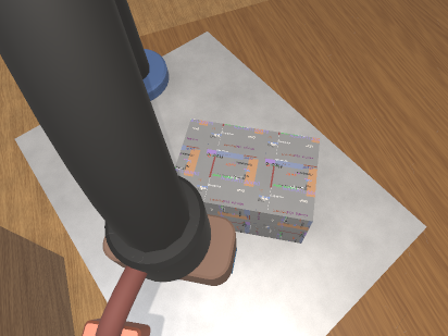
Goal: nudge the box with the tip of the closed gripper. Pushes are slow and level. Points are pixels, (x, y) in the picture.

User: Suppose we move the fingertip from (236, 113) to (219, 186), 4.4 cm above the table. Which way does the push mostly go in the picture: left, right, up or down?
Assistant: down

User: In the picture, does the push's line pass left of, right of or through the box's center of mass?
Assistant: Left of it

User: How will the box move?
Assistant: It slides, and turns counterclockwise by about 35° (seen from above).
